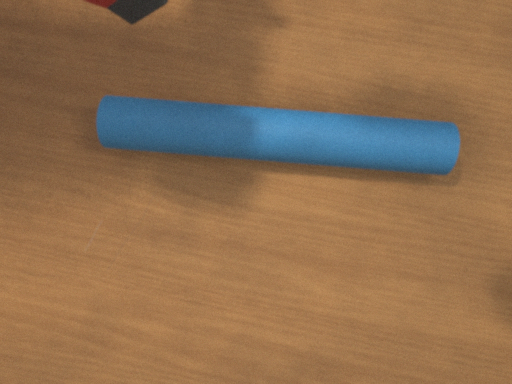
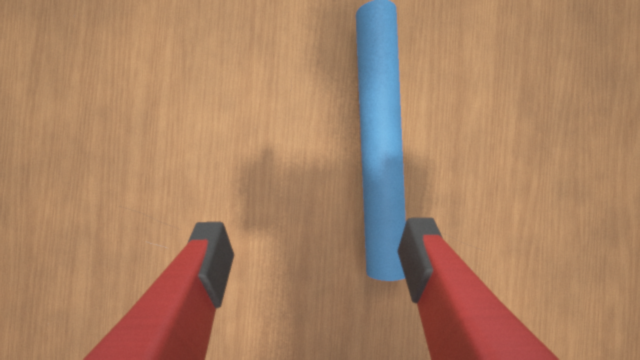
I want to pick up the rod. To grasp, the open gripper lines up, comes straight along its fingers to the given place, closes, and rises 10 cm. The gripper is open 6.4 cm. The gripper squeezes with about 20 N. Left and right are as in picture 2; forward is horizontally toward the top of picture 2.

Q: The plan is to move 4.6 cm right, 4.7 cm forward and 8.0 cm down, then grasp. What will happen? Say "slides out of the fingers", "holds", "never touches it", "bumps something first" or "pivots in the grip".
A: holds

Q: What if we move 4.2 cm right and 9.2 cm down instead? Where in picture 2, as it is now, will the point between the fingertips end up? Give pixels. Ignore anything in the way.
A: (374, 211)

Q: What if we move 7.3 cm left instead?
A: (117, 238)

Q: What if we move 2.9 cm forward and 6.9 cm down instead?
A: (315, 169)

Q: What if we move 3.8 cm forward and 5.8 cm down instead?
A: (315, 153)

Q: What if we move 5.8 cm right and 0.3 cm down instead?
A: (464, 235)

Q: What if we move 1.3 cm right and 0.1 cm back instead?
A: (351, 240)

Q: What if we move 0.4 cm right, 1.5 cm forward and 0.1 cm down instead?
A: (326, 196)
